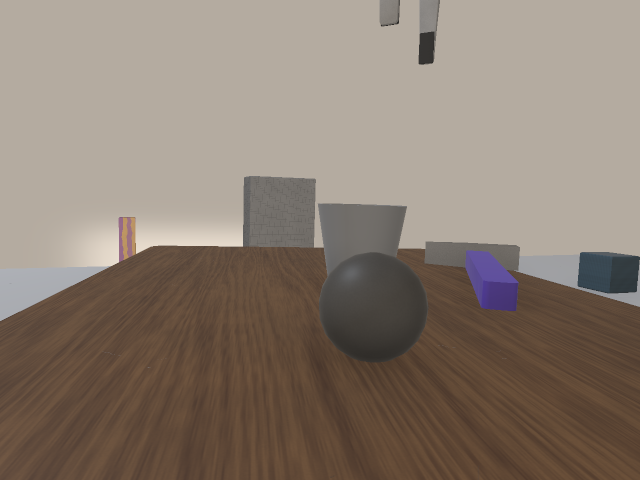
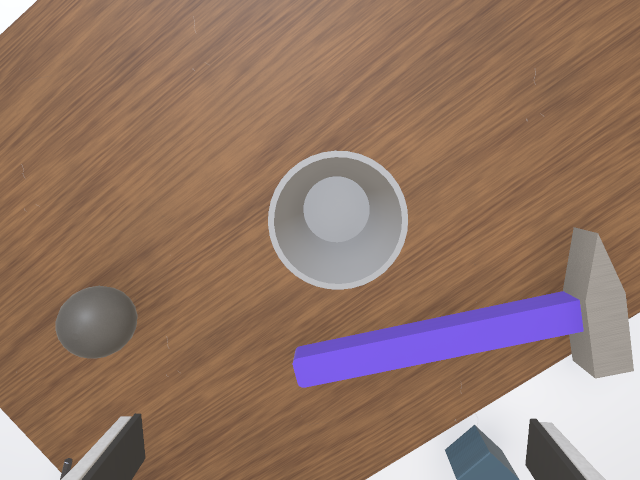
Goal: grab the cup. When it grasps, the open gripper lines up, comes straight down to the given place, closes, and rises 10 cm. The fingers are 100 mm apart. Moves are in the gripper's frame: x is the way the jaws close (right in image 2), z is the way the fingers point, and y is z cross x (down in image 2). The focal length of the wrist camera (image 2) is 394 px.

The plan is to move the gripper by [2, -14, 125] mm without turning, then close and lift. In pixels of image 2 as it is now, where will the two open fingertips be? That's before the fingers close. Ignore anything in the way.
[248, 266] and [425, 267]

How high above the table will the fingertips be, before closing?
80 mm

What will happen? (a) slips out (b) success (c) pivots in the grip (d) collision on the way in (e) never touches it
e
